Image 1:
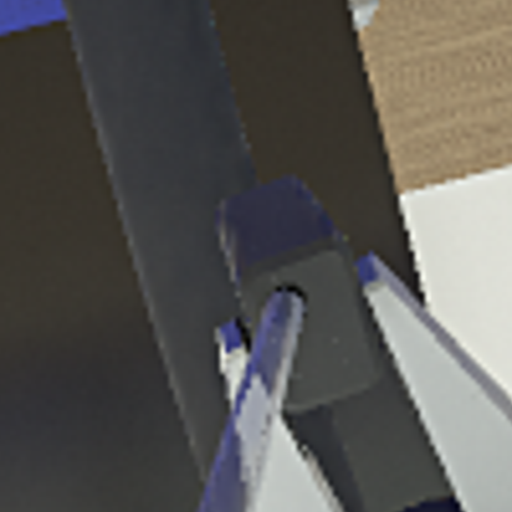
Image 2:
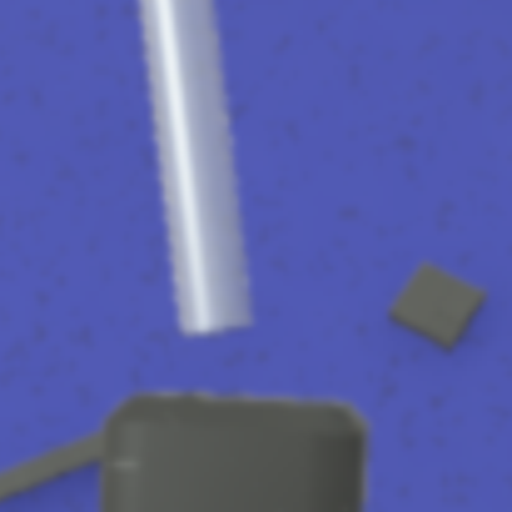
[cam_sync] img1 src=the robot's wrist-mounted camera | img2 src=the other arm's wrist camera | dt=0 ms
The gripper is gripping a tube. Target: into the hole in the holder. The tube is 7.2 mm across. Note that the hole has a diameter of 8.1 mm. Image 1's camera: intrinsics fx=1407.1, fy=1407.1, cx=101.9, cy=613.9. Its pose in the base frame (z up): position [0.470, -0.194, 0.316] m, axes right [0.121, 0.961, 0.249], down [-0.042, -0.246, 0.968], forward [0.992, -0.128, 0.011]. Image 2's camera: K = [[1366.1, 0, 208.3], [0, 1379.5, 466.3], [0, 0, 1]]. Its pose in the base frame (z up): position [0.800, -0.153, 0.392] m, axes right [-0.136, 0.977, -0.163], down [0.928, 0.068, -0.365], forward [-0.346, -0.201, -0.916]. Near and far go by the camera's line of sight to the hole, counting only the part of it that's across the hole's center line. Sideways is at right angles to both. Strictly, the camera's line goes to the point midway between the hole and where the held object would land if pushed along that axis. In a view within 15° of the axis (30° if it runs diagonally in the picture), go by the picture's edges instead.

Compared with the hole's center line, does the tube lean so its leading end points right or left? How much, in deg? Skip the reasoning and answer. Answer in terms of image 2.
right, 10°
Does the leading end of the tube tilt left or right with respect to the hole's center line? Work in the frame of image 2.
right
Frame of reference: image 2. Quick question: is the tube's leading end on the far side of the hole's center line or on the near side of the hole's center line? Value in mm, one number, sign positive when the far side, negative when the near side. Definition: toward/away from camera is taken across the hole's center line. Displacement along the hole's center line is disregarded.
1.2
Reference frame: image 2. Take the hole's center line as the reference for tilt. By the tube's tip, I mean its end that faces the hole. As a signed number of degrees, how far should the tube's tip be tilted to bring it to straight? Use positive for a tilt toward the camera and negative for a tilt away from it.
-3°
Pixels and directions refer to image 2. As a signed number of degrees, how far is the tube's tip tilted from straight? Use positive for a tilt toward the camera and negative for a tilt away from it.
+3°
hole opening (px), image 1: [287, 305]
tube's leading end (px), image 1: [284, 309]
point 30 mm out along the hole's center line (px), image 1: [306, 347]
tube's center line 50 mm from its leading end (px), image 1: [259, 396]
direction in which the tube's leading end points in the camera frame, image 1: [0.19, -0.46, 0.87]
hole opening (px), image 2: [221, 394]
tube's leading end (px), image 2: [217, 331]
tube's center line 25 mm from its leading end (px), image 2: [186, 79]
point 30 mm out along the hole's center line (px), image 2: [239, 84]
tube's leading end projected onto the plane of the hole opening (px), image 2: [214, 394]
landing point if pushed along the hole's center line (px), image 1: [280, 301]
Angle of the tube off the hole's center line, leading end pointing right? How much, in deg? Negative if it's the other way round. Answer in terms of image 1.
10
